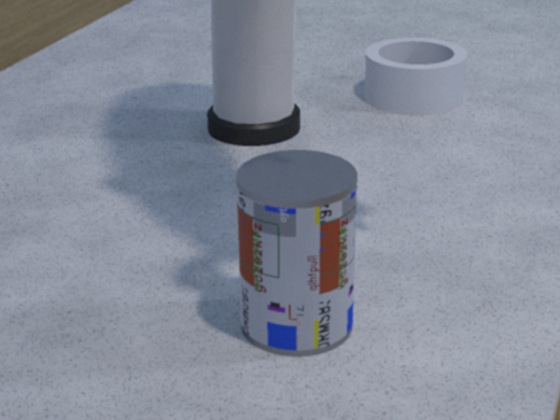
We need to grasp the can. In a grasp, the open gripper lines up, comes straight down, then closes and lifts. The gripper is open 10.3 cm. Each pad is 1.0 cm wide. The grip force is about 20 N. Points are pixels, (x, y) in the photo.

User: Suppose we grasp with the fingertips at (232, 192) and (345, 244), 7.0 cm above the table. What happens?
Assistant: A finger hits the can on the way in.
